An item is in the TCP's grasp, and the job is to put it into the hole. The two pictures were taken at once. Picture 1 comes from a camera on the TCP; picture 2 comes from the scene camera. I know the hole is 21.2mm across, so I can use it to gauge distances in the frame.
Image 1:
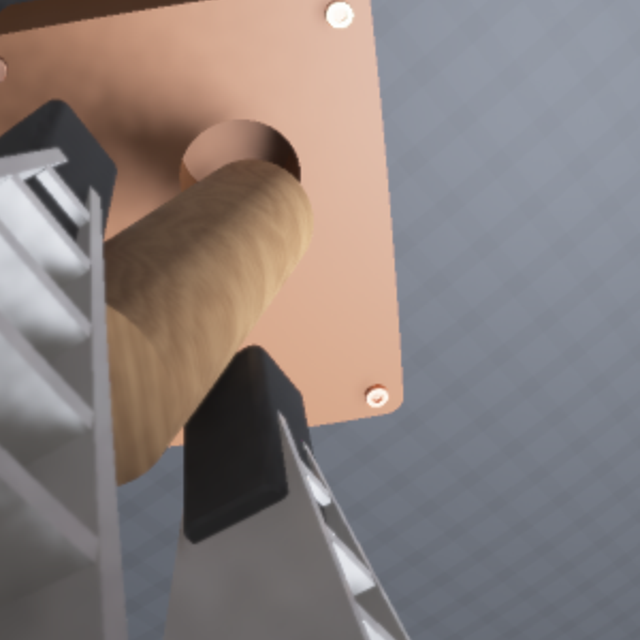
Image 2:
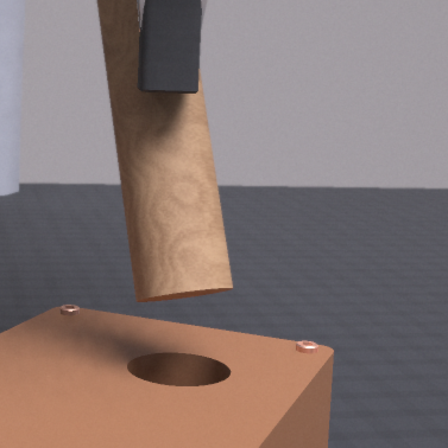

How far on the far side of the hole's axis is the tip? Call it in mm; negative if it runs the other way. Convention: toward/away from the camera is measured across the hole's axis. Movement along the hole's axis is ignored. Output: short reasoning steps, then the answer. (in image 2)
Image 2: tip at (184, 295), hole at (178, 368)
Image 1: tip at (252, 220), hole at (240, 177)
Let g be the gap along the axis, d the offset away from image 2's camera, and s the offset to the right in image 2
s ≈ 0.5 mm
In image 2 it looks 14.5 mm out along the axis: 0.95 g + 0.31 d = 14.5
In image 1 it looks 7.0 mm out along the axis: 0.38 g - 0.87 d - 0.32 s = 7.0
Solving: g = 15.7 mm, d = -1.4 mm
Answer: -1.4
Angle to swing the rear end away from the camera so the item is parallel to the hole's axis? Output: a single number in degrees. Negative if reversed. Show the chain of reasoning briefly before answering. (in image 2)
If it were straight, the item would be seen about 76° from end-on
It's seen about 94° from end-on
Its rear end leans 94 - 76 = 18° away from the camera, so its tip points towards the camera
Answer: -18
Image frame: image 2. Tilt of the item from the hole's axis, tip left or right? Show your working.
Tip at (184, 295)
30 mm back along its center line: (164, 150)
If it were straight, that would be at (191, 146)
The difference has a component of 27.5 px left
At about 4.97 px/mm, that's 27.5 / 4.97 = 5.5 mm
Its rear end leans asin(5.5 / 30) = 11° that way, so its tip points right
Answer: Right
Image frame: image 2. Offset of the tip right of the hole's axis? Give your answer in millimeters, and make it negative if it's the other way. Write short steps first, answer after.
Tip at (184, 295), hole at (178, 368)
Gap along the axis ≈ 15.8 mm
Pushed straight in, it lands at (181, 371)
Its miss has a component of 2.4 px right
Scale that way ≈ 4.94 px/mm
Offset = 2.4 / 4.94 = 0.5 mm
Answer: 0.5
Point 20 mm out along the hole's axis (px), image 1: (247, 225)
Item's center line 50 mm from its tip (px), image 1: (139, 329)
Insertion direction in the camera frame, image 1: [-0.03, -0.33, 0.94]
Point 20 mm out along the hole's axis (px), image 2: (183, 272)
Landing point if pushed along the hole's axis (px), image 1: (246, 182)
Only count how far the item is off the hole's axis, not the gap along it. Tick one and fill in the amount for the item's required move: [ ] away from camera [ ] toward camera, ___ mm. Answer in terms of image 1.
Toward camera, 1.2 mm
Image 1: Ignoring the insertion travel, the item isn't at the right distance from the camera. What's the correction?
Bring it closer to the camera.
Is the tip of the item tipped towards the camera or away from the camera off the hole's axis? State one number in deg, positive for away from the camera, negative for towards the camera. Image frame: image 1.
13
